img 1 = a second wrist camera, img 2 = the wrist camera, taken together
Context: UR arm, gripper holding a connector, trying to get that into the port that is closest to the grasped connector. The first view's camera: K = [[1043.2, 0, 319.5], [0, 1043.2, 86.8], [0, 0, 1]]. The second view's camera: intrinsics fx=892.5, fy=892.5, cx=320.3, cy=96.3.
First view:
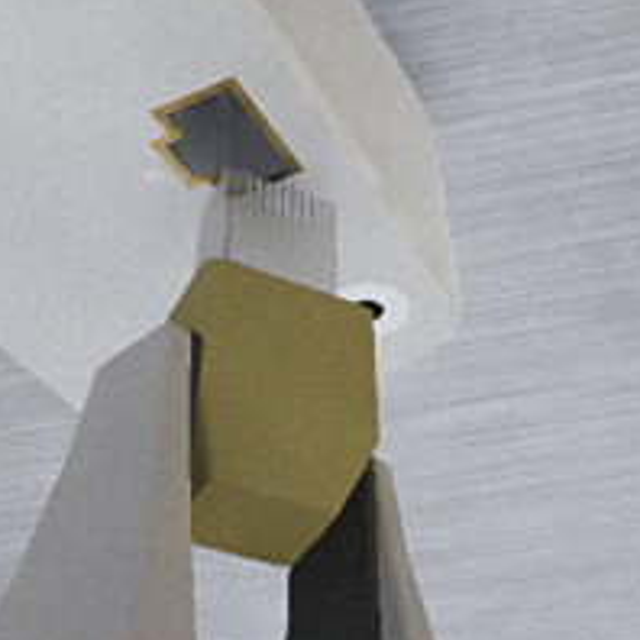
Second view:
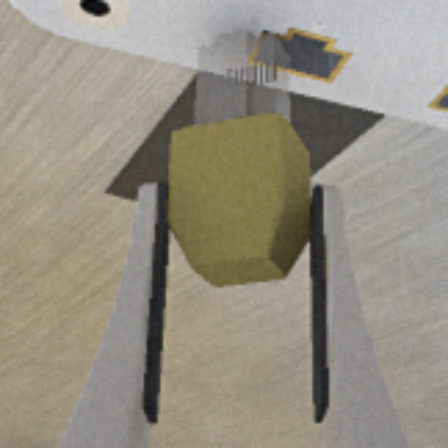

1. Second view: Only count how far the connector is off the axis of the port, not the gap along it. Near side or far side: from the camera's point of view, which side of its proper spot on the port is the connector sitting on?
Near side
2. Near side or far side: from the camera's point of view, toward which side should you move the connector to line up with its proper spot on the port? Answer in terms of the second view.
Far side
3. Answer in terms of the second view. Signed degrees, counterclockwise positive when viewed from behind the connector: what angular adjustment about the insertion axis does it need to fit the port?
-36
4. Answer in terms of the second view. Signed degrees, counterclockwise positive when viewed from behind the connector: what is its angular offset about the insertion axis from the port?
+36
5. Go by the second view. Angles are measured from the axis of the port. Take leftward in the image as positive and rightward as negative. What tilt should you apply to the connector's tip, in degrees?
-4°
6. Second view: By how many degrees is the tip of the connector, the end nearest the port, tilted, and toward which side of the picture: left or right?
4° to the left
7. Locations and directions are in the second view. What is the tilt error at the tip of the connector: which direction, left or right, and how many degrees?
Left, 4°
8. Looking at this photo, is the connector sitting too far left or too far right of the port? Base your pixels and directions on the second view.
It's sitting too far left.
